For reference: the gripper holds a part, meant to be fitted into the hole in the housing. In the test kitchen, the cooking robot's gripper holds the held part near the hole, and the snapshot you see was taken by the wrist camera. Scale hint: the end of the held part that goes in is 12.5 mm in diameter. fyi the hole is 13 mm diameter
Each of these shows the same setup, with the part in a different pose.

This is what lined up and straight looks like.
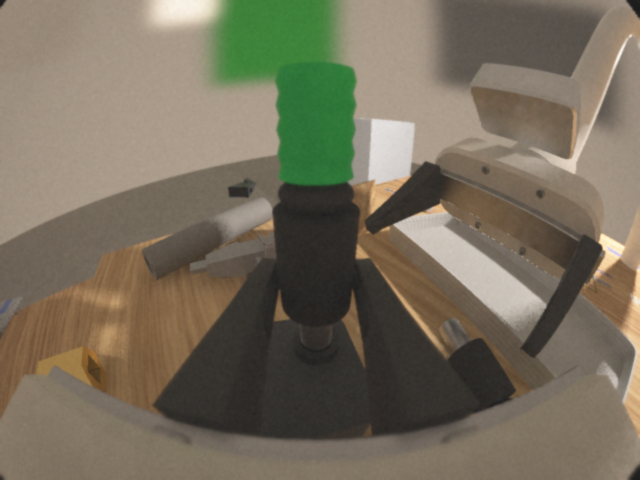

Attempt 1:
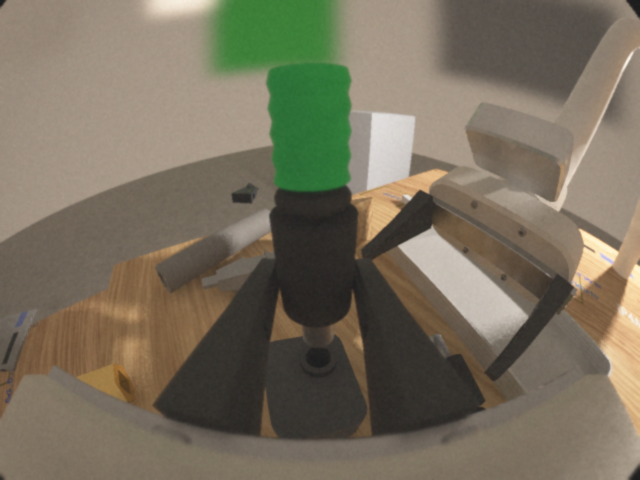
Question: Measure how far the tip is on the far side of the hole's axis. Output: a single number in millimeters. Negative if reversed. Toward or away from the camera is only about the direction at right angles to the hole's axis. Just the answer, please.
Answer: -5.1
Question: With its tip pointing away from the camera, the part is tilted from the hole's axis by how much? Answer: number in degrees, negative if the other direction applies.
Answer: 0
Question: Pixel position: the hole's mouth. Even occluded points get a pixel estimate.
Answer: [318, 356]

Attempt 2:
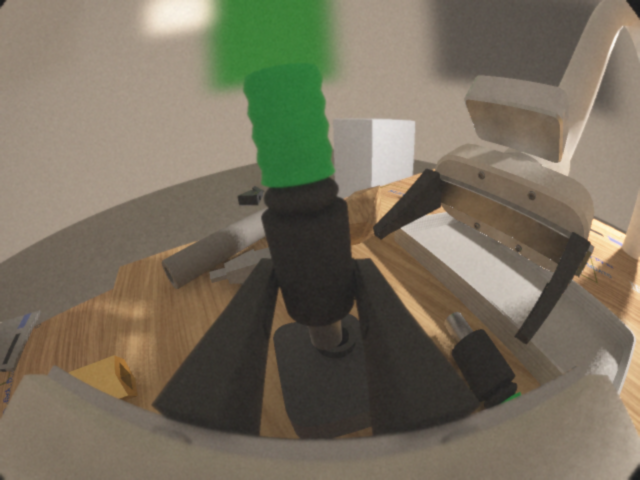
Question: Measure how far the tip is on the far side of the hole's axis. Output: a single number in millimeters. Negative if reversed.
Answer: -10.1
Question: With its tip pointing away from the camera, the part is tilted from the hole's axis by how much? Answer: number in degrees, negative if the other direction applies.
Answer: 0
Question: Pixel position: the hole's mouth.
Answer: [335, 335]

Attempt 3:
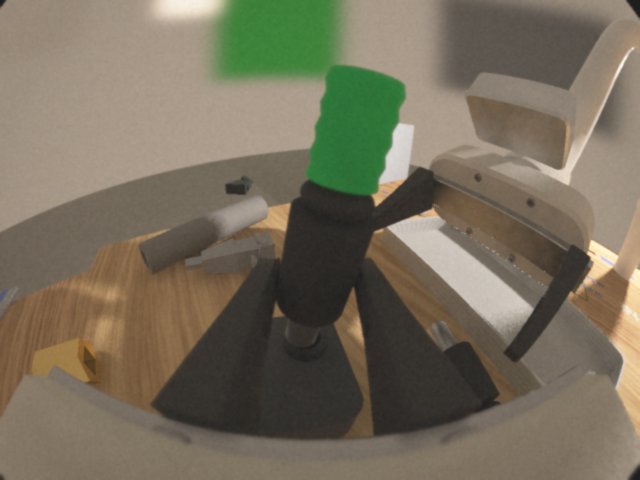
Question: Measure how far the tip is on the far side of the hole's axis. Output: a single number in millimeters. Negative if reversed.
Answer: -2.0
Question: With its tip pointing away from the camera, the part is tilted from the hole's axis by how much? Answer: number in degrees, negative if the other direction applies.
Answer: 2
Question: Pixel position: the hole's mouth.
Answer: [305, 336]

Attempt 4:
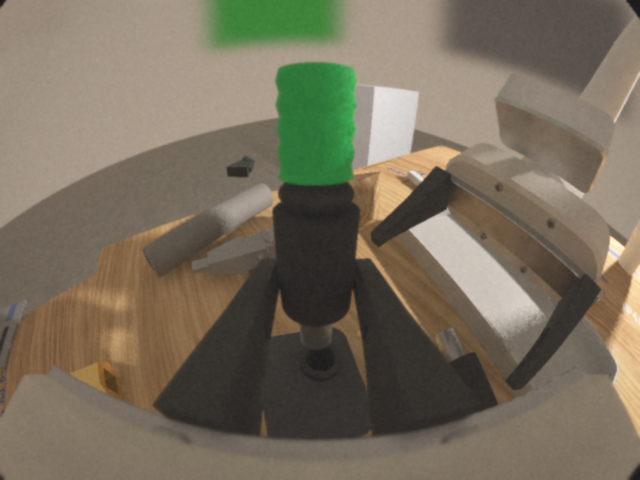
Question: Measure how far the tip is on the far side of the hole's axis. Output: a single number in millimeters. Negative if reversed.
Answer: 3.0
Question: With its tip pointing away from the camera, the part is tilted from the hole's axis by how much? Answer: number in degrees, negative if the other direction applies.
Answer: -9
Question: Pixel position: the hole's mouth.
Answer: [320, 357]

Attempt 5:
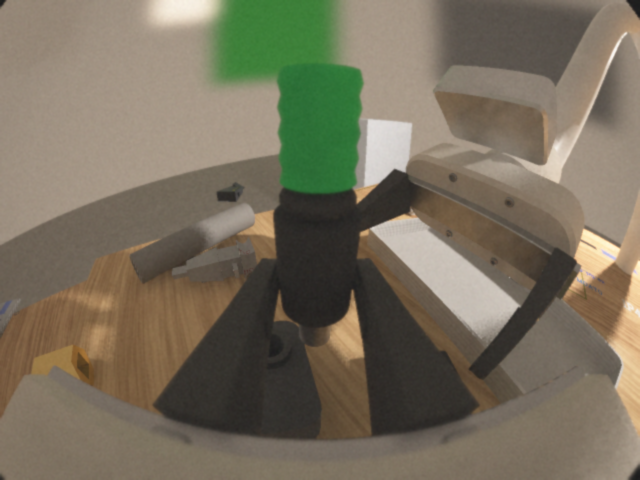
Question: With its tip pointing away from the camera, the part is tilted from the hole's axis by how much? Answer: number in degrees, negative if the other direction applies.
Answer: 4
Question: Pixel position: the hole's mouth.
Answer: [269, 345]

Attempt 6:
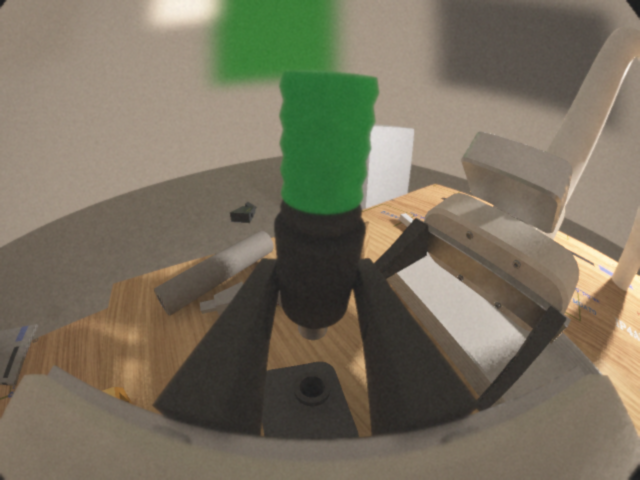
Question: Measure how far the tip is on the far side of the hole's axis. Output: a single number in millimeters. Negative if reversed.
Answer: 8.5
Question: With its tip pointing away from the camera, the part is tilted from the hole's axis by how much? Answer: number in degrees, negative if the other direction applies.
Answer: 12
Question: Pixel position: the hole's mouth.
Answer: [312, 386]

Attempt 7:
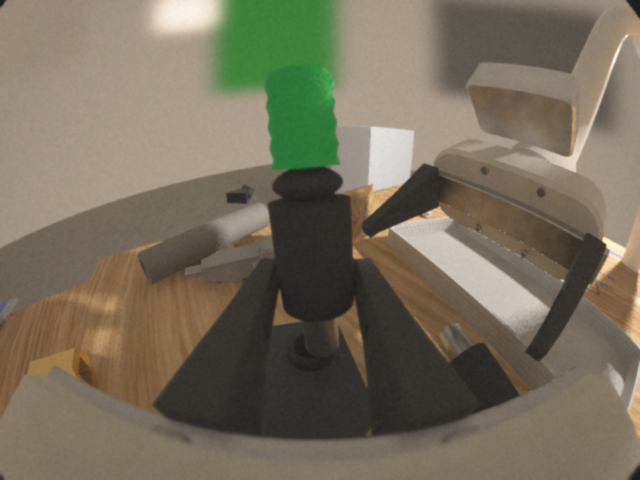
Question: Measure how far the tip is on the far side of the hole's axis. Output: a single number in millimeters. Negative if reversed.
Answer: -1.4
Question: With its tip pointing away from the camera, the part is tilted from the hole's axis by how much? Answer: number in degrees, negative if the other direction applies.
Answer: -9
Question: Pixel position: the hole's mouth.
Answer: [310, 345]
